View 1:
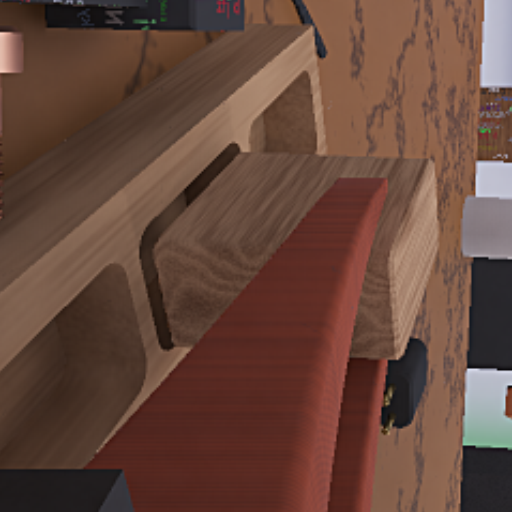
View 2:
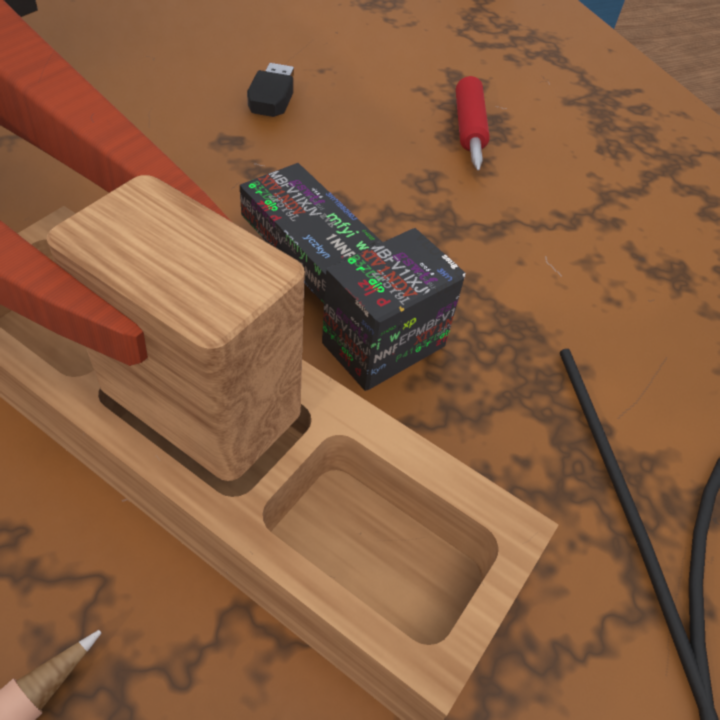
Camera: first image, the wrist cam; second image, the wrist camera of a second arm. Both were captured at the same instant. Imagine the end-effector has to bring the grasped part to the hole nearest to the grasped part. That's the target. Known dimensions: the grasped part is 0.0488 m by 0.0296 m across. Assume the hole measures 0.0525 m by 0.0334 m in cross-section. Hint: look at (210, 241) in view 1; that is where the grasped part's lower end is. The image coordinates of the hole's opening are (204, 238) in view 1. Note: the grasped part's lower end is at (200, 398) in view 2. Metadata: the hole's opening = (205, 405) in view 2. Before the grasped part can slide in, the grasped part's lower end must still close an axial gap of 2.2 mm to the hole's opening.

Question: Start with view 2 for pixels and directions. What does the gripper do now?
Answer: It's lined up and straight, so push it straight in.
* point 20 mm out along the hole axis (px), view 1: (281, 241)
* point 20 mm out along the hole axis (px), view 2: (197, 359)
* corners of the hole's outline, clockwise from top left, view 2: (88, 394), (179, 321), (320, 416), (236, 506)
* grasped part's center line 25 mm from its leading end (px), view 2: (190, 338)
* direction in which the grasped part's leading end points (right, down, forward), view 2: [-0.08, 0.62, 0.78]
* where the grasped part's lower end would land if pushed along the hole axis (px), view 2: (201, 402)
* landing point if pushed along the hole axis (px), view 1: (201, 241)
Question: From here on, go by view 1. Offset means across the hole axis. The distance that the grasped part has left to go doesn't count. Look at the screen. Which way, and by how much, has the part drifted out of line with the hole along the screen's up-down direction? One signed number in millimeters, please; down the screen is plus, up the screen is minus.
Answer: +0.8 mm
